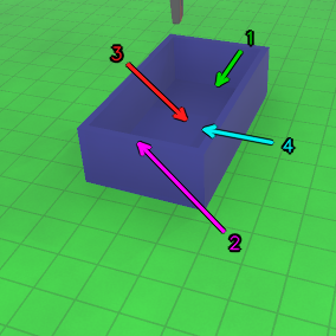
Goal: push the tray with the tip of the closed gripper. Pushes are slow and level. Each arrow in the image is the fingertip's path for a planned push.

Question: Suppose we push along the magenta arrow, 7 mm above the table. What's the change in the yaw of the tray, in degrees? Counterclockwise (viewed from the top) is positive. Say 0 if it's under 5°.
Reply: -26
